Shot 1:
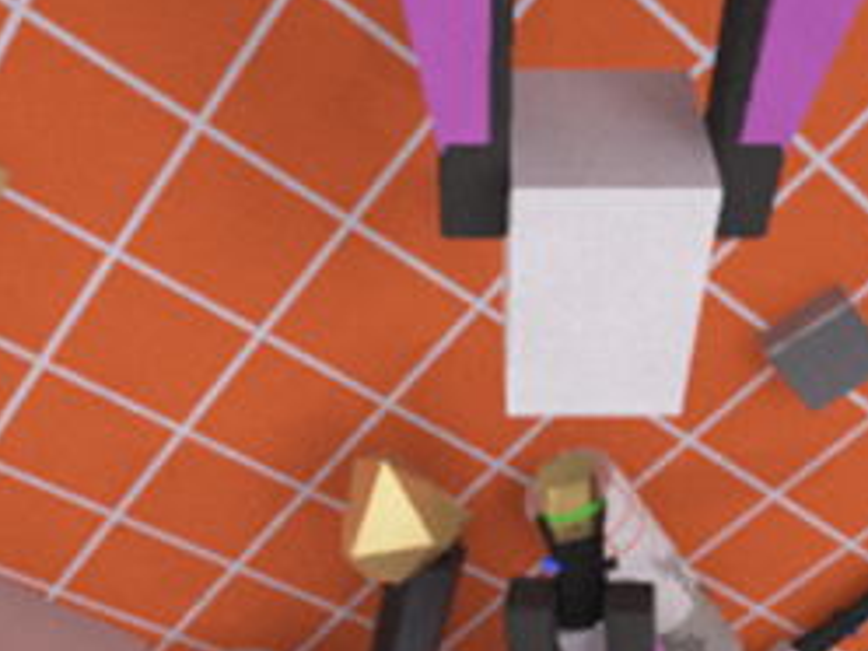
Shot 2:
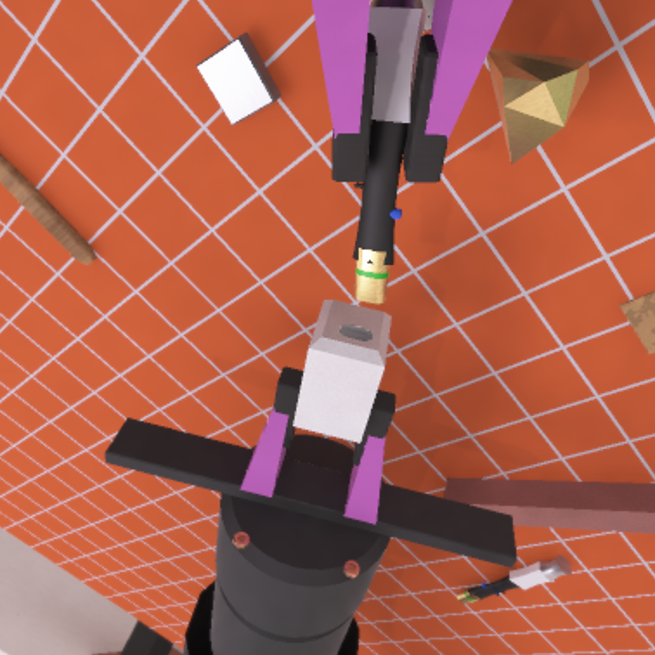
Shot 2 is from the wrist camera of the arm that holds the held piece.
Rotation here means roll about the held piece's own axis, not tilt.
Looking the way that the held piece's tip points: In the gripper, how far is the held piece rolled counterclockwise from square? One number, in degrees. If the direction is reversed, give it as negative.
-23
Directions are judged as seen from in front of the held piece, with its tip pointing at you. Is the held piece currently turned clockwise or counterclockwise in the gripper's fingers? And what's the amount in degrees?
Counterclockwise, 23 degrees
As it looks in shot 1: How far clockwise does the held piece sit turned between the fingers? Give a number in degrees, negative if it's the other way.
-23
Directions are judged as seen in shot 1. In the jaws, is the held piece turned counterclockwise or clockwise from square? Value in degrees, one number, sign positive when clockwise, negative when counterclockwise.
-23
